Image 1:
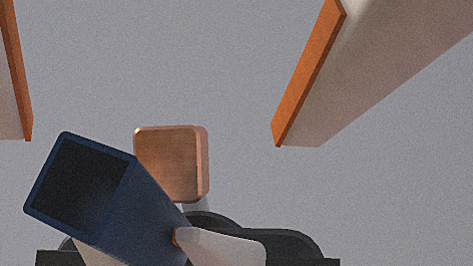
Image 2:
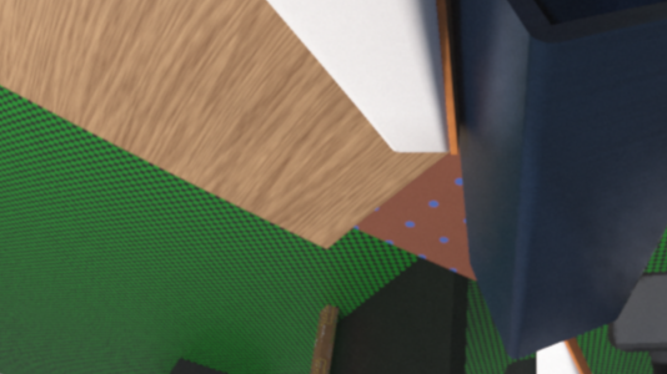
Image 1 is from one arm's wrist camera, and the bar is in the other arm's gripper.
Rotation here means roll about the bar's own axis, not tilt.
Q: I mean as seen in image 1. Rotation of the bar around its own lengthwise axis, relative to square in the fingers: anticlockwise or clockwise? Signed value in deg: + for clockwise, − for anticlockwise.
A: 22
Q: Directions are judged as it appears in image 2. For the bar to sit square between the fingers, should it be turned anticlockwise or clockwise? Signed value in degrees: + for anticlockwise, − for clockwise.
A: -22
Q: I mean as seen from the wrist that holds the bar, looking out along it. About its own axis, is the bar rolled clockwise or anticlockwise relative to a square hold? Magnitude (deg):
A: 22° anticlockwise
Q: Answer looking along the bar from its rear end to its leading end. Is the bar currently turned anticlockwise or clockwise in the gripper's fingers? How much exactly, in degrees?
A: 22° anticlockwise
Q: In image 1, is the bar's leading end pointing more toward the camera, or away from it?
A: Toward
